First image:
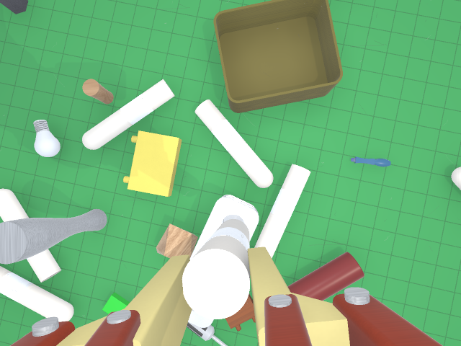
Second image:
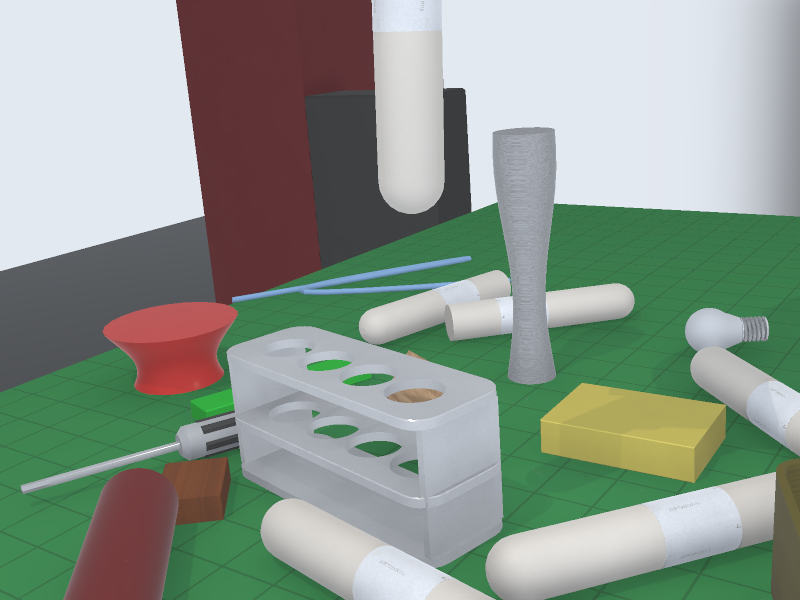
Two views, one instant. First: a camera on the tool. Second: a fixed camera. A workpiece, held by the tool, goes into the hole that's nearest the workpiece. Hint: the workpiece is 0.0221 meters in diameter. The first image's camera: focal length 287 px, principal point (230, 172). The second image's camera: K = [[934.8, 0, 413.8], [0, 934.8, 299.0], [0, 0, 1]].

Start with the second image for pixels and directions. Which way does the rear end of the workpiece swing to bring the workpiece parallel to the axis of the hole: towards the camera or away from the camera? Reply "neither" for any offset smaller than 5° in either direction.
neither
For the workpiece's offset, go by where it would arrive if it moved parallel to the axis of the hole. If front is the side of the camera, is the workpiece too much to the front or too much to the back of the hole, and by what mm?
Too much to the front, 5.0 mm.
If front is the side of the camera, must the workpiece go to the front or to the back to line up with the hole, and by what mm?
To the back, 5.0 mm.
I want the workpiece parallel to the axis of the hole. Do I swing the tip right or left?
Right
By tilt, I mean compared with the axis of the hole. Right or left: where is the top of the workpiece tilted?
right
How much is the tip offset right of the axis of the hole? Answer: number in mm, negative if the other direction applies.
3.5
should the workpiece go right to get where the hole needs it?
no
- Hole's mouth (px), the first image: (233, 226)
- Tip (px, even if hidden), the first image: (234, 232)
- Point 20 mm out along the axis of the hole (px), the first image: (232, 229)
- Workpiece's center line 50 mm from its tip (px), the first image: (229, 245)
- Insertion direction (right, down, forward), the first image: [0.04, 0.03, 1.00]
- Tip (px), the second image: (412, 212)
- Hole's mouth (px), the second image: (414, 390)
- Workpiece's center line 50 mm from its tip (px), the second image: (408, 59)
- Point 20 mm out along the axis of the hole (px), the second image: (410, 338)
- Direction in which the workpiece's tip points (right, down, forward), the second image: [0.03, 0.96, 0.28]
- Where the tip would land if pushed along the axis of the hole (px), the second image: (424, 395)
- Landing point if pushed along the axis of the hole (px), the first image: (236, 220)
